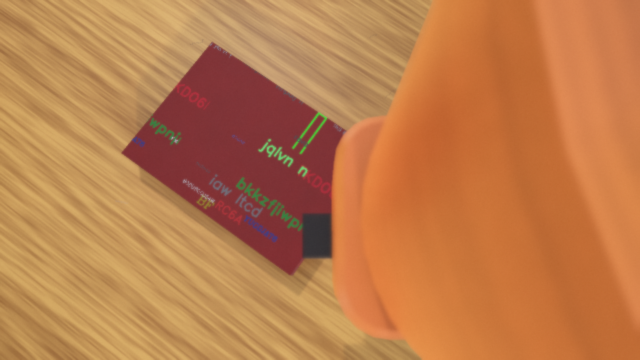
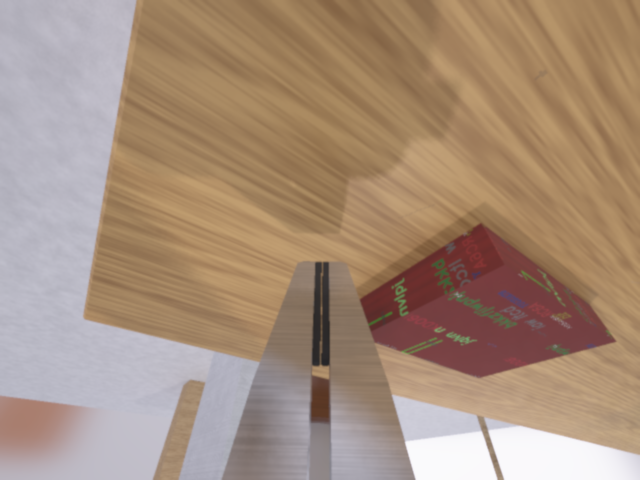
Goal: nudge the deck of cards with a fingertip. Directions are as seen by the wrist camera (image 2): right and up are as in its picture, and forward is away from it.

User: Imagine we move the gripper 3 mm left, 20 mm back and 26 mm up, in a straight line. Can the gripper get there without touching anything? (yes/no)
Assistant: yes

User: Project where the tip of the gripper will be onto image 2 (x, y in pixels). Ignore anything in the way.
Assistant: (311, 184)

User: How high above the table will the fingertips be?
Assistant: 7 mm

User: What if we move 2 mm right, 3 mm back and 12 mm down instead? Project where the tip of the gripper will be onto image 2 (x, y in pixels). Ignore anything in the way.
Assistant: (328, 297)

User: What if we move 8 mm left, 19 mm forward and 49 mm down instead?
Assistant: (303, 371)

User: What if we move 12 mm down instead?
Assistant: (322, 295)

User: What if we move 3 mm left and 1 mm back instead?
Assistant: (313, 264)
